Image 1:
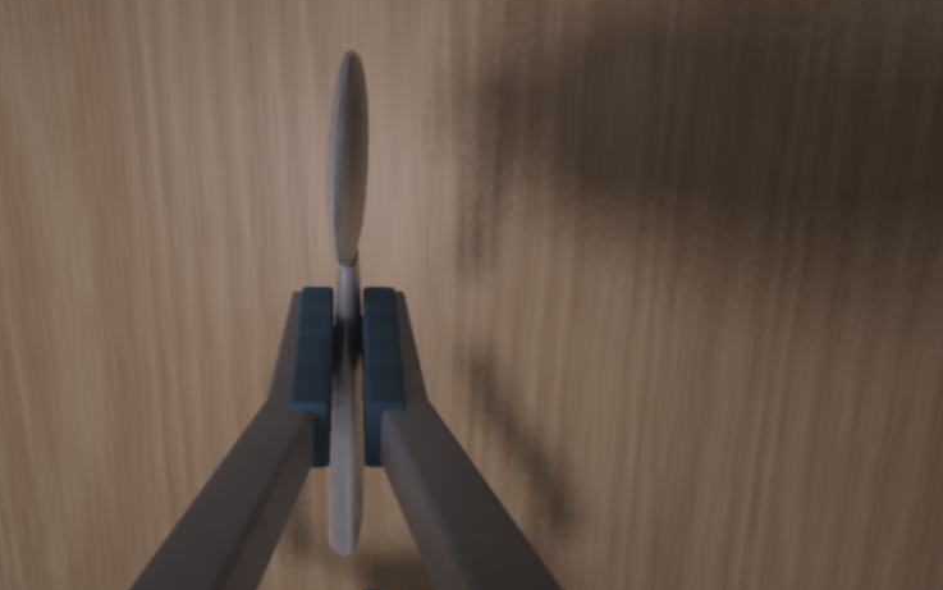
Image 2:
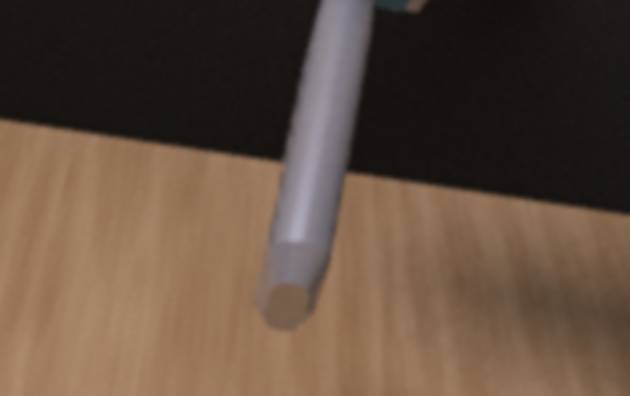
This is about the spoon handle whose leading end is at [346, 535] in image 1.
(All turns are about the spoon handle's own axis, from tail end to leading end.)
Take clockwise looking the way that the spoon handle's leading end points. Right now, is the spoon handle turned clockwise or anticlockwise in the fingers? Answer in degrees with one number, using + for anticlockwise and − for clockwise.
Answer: -10
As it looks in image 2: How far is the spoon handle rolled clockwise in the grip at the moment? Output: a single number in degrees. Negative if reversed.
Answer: -10
